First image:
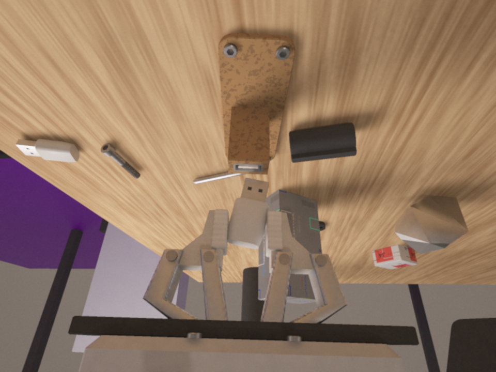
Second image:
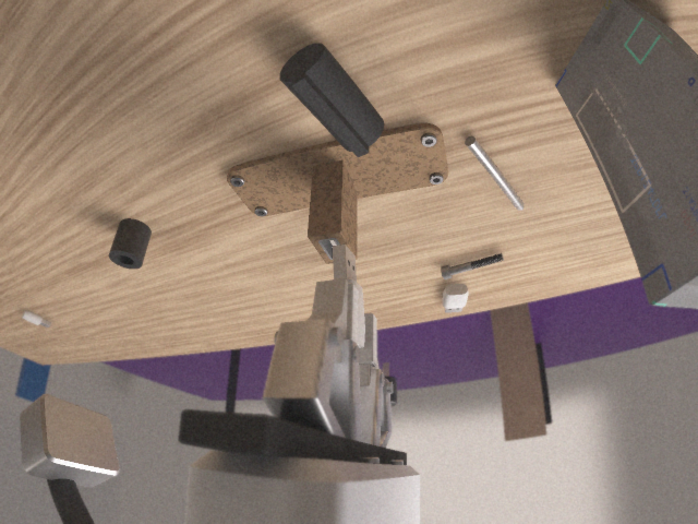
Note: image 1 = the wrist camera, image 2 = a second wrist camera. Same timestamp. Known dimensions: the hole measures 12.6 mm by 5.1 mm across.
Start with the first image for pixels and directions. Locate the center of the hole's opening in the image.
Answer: x=248, y=167
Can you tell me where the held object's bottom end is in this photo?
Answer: x=257, y=181
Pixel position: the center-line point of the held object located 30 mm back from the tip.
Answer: x=243, y=238
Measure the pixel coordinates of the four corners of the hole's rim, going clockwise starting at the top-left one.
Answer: x=235, y=164, x=261, y=165, x=260, y=171, x=235, y=170
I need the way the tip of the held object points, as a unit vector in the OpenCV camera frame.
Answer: [0.21, -0.86, 0.46]
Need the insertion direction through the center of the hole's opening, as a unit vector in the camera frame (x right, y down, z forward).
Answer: [0.03, -0.88, 0.48]
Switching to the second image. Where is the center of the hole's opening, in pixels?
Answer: x=333, y=249
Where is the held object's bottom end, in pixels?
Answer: x=344, y=250
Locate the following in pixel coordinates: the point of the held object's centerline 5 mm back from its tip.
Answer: x=344, y=264
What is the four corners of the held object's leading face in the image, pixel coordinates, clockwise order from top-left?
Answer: x=332, y=245, x=345, y=243, x=355, y=255, x=343, y=257
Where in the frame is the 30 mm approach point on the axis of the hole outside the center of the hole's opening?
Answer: x=330, y=328
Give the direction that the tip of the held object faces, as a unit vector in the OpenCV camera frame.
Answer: [-0.06, -0.94, 0.34]
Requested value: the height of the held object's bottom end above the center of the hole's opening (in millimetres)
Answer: 4 mm
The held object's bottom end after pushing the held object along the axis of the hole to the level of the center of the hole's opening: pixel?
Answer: x=344, y=240
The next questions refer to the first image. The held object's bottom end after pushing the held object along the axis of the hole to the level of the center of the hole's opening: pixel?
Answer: x=257, y=174
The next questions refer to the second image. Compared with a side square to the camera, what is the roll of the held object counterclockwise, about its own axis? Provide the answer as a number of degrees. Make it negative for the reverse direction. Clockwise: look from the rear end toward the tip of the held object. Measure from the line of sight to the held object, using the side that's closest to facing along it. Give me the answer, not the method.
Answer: +17
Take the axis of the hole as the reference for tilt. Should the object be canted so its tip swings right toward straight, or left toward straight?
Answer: Right
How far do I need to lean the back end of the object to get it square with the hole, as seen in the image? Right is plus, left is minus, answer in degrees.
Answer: -4°
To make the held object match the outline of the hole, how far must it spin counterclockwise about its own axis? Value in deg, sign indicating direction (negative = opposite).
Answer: 0
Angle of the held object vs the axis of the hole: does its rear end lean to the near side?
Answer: no
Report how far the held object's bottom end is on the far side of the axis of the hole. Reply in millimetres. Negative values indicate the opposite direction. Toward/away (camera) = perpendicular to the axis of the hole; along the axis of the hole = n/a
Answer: -6
